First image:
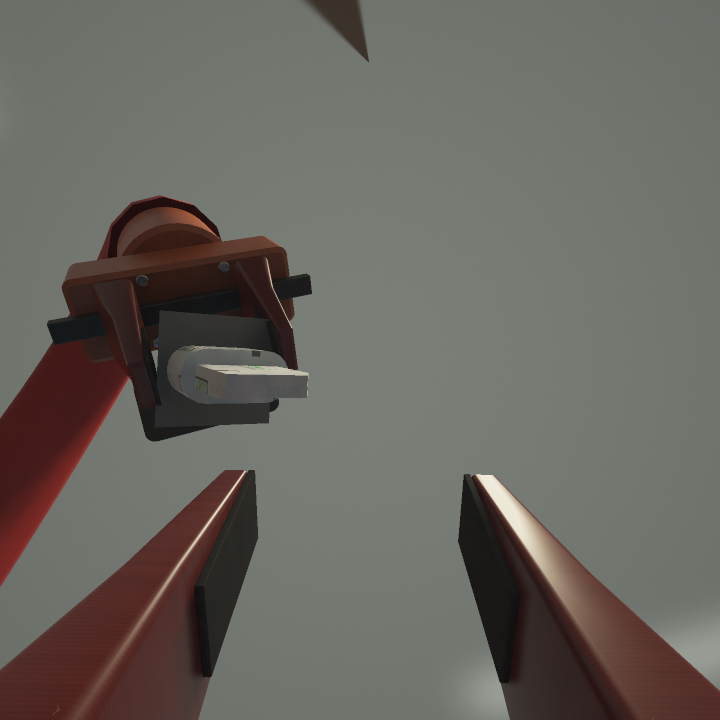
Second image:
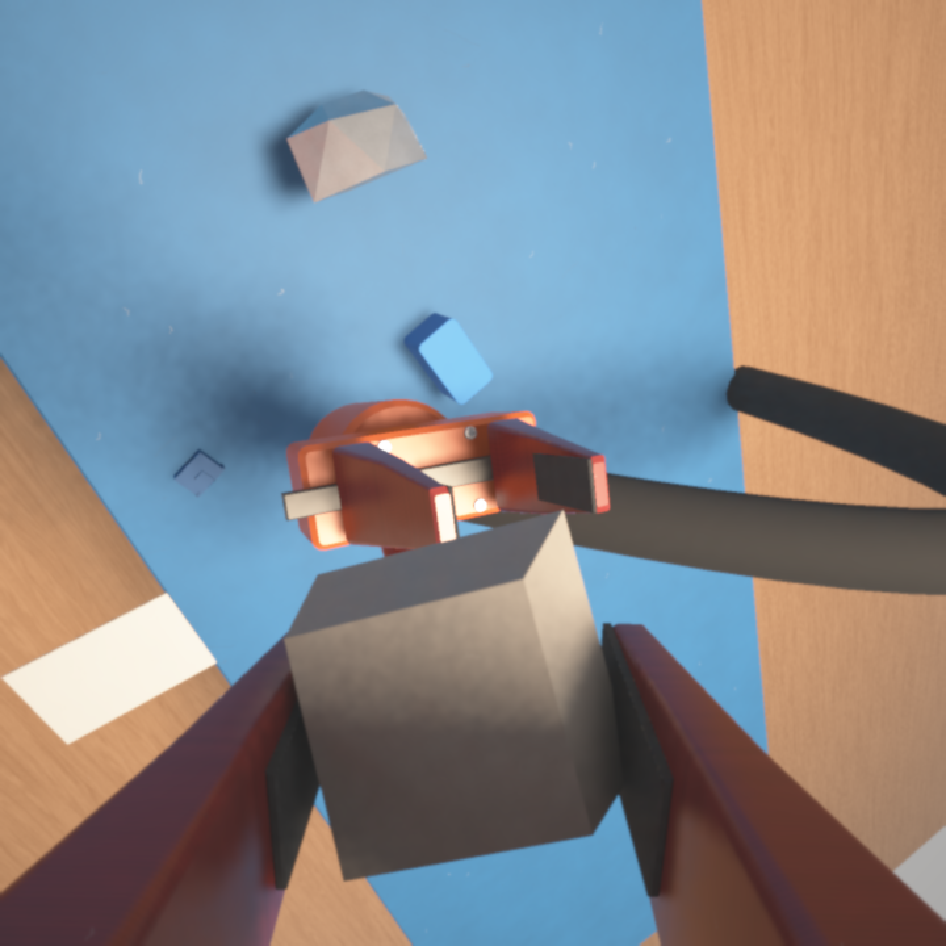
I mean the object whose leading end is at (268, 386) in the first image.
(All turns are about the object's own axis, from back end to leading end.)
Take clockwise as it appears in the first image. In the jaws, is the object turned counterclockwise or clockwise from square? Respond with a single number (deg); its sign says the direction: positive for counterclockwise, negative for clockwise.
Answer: -16
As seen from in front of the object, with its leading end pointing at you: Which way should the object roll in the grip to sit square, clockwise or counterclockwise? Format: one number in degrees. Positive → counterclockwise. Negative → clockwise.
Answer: 16
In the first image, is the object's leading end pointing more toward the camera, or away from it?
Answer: Toward
